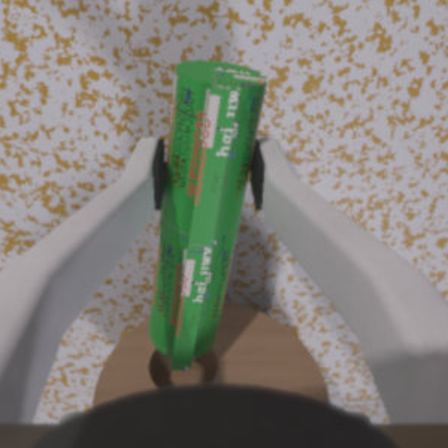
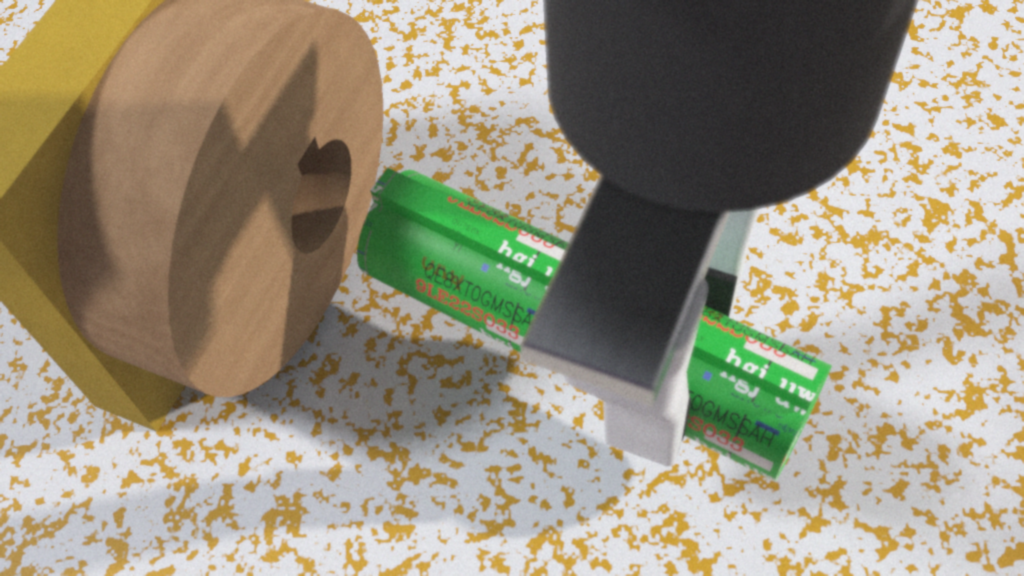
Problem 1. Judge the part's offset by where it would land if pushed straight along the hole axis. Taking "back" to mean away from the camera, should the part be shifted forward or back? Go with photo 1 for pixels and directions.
forward
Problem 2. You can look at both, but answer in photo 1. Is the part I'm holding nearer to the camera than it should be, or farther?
It's farther than it should be.
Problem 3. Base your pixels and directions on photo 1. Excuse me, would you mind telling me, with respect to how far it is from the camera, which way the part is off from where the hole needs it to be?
Too far from the camera
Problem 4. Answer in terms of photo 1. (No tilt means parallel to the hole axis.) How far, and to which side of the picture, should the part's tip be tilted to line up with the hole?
8° to the right
